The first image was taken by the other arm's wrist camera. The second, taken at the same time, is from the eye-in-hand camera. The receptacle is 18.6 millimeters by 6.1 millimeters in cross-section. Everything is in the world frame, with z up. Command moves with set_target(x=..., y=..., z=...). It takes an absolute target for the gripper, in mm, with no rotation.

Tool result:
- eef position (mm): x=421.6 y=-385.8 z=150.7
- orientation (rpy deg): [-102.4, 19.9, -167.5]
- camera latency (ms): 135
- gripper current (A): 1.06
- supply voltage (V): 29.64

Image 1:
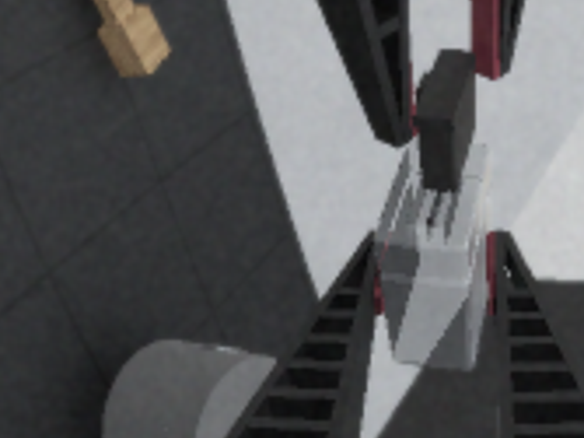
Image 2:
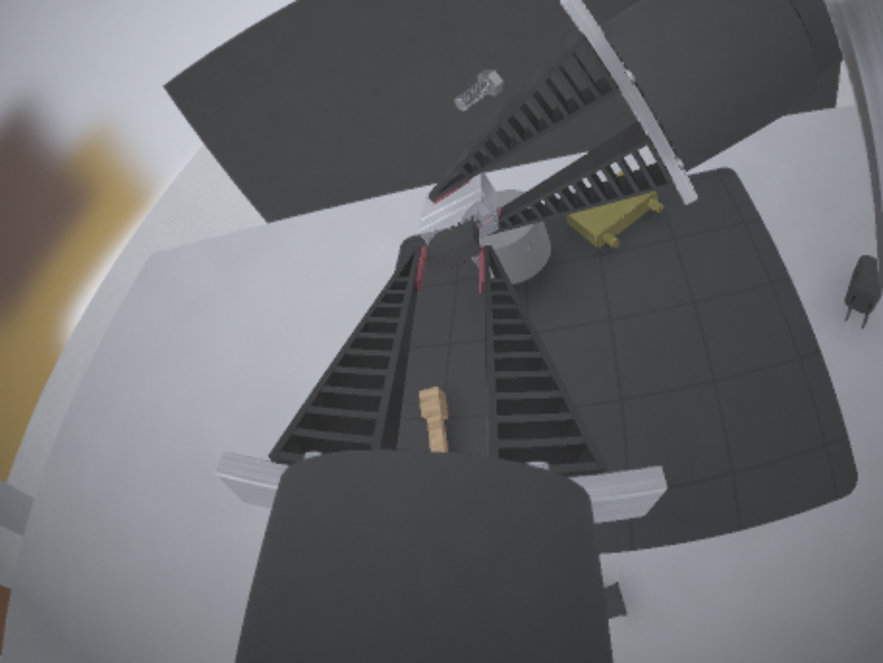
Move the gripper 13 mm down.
set_target(x=421.6, y=-385.8, z=137.7)
